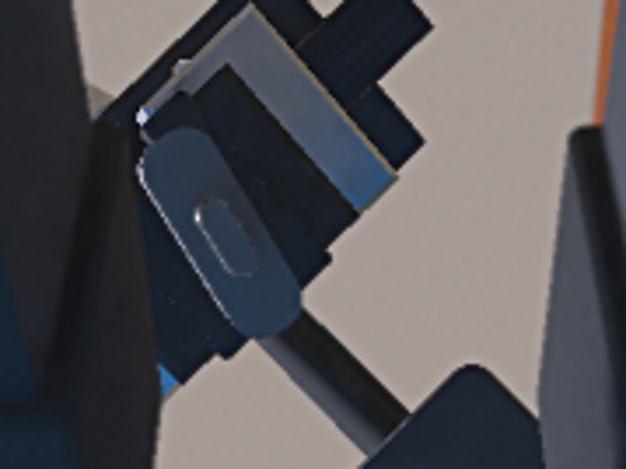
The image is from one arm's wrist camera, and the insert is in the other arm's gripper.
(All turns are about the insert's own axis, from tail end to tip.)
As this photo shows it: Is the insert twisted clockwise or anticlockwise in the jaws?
clockwise
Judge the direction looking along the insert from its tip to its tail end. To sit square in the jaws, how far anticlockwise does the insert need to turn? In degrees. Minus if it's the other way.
11
